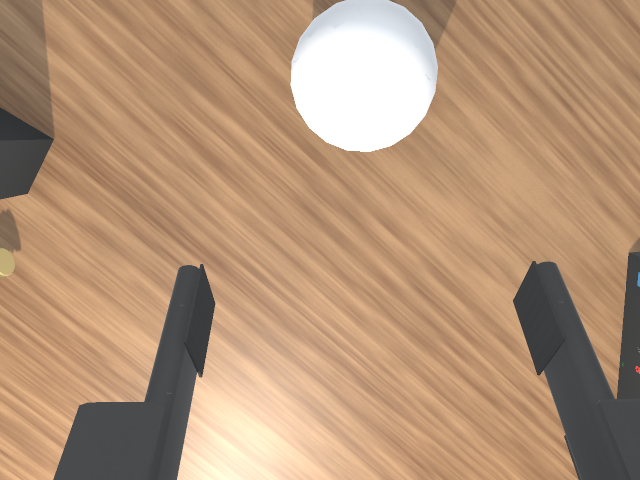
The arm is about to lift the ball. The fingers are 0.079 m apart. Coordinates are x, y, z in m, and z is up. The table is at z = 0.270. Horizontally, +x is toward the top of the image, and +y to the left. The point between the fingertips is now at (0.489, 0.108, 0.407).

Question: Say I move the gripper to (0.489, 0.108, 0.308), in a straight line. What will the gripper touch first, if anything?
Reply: Nothing
